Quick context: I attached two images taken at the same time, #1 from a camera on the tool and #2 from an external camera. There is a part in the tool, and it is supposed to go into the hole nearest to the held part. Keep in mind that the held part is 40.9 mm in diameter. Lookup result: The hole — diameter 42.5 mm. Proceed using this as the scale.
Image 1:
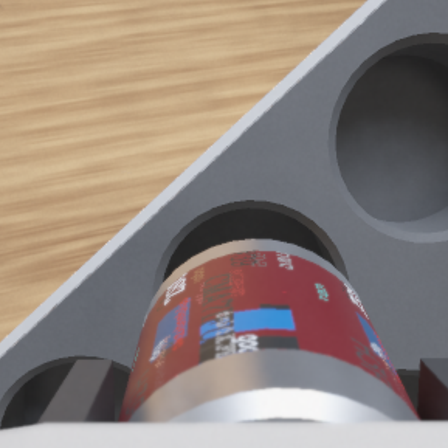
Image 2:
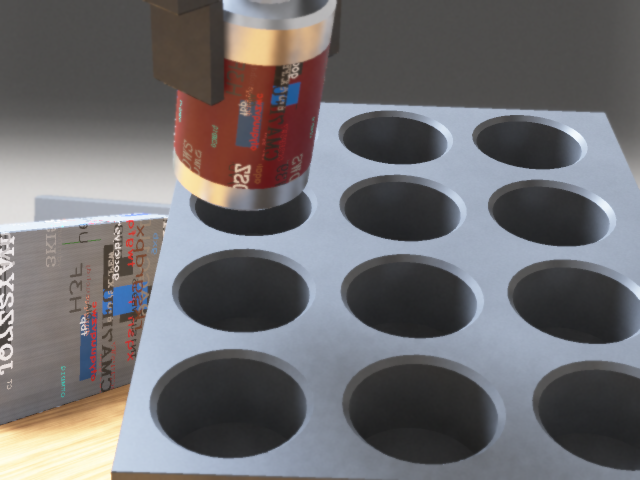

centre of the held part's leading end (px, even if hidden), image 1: (255, 346)
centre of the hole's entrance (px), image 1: (251, 299)
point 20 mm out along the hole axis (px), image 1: (255, 318)
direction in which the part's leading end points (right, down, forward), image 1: [-0.02, -0.34, 0.94]
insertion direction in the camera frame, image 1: [-0.02, -0.21, 0.98]
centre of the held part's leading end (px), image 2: (240, 173)
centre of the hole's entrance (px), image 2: (244, 288)
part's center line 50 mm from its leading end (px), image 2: (257, 25)
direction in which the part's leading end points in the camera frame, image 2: [-0.14, 0.78, 0.62]
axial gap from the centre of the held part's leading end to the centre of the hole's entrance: 43.3 mm
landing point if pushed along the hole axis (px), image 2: (240, 289)
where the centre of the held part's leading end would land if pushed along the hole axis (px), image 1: (246, 299)

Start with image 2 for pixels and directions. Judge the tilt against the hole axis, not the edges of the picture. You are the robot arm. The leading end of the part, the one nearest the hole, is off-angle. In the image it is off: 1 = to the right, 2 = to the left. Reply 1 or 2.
2

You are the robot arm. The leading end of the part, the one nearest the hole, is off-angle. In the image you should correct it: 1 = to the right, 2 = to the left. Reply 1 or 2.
1

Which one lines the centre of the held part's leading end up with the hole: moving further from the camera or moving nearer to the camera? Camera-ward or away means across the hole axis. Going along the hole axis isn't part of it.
further

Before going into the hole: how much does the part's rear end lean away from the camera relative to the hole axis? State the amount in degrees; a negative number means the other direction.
-6

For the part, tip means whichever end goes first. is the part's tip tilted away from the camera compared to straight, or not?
yes

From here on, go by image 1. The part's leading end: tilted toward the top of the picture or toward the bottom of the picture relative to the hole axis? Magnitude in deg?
up, 8°
